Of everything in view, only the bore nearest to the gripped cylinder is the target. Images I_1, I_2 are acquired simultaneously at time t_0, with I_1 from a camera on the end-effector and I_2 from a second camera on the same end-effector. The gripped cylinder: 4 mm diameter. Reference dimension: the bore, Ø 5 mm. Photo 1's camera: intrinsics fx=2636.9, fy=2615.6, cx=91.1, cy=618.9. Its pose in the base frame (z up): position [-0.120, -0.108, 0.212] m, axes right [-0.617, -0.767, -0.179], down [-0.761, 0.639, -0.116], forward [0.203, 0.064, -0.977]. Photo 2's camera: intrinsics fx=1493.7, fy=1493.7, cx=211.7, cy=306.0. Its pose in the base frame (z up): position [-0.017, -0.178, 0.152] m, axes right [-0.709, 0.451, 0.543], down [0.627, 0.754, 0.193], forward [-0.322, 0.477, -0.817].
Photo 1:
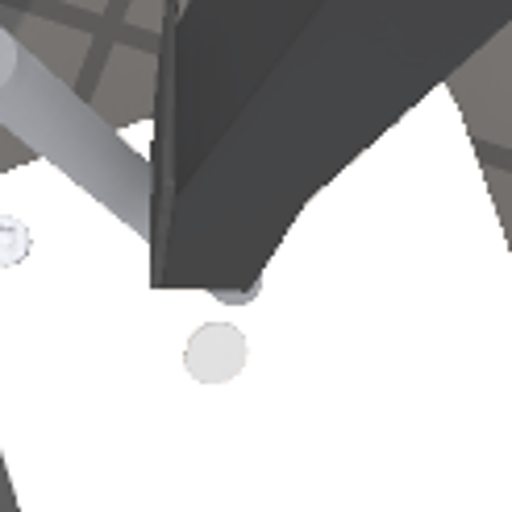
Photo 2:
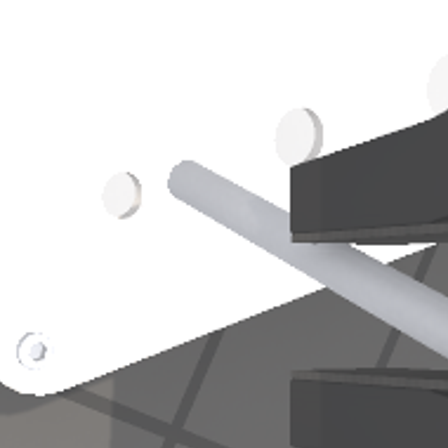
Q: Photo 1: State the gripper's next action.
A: Tilt the gripped cylinder's tail end 9° right, pivoting on its tip. Shift the gripped cylinder 3.5 mm left and 1.8 mm toward the bottom of the picture. Then push it straight in.
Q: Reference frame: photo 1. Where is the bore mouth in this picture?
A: (215, 351)
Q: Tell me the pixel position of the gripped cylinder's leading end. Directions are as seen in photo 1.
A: (236, 279)
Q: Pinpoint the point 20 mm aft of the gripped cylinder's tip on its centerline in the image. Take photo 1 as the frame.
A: (149, 204)
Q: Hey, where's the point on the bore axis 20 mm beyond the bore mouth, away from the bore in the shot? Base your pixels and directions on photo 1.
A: (177, 289)
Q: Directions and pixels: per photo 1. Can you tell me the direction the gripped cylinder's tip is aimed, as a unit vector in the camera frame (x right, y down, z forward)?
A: [0.33, 0.12, 0.93]
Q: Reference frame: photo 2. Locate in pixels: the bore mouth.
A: (123, 195)
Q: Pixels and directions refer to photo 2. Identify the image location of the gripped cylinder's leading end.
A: (185, 179)
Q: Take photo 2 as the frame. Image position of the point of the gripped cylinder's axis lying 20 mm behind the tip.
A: (300, 244)
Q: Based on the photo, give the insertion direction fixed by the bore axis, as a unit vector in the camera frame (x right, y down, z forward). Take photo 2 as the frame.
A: [-0.54, -0.19, 0.82]
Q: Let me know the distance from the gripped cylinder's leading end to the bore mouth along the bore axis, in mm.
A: 14.7
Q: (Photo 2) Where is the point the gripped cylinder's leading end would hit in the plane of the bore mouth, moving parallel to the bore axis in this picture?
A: (111, 162)
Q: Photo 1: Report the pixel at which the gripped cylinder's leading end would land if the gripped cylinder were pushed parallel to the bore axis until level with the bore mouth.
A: (260, 326)
